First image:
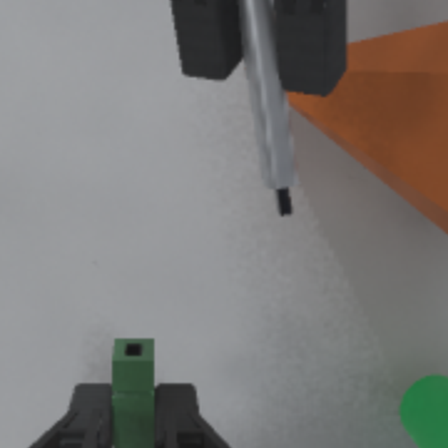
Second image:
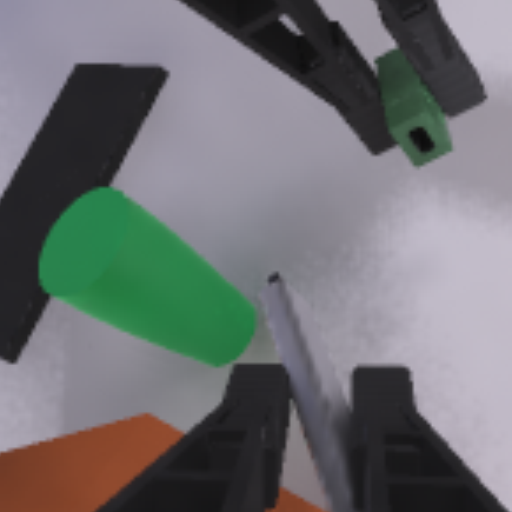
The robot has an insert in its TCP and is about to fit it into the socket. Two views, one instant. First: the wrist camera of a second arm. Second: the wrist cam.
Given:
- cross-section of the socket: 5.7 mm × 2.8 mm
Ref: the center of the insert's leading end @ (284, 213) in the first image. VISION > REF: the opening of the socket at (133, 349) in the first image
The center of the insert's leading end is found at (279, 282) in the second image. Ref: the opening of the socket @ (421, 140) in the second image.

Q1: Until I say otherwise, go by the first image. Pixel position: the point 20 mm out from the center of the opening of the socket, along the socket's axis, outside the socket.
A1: (133, 249)
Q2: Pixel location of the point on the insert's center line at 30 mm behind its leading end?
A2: (258, 30)
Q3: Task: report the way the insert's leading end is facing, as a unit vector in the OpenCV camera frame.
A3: [0.18, 0.96, 0.22]
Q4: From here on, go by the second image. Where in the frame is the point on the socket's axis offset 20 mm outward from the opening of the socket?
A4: (439, 214)
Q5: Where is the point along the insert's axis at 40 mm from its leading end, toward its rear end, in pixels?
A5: (349, 483)
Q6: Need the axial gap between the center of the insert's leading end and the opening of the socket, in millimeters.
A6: 29.0 mm
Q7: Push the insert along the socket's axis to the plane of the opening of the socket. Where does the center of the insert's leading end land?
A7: (272, 168)
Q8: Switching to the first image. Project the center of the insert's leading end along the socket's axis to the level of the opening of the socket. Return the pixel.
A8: (276, 370)
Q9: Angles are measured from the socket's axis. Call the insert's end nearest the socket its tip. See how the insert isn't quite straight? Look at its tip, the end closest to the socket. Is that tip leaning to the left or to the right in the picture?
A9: Right
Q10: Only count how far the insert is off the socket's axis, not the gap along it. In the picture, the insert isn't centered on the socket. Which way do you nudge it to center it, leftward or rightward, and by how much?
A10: Leftward, 26.5 mm
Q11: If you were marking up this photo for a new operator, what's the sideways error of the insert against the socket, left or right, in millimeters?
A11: Right, 26.5 mm
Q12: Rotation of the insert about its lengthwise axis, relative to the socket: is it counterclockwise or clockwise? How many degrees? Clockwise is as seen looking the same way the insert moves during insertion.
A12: Can't tell exactly from this view: probably between 24° clockwise and 14° counterclockwise. A closer look or another angle would help.
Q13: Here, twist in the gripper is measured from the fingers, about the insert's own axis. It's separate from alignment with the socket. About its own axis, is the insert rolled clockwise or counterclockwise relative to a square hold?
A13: Counterclockwise
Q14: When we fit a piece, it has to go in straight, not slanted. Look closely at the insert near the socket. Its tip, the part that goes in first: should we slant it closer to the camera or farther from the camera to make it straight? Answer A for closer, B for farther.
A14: B
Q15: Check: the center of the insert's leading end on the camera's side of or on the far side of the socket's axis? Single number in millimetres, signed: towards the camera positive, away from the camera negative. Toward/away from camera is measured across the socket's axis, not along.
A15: +7.6
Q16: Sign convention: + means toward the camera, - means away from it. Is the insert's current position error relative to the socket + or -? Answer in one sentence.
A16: The error is +.
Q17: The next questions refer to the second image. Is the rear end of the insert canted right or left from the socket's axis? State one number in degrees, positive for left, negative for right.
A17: -11
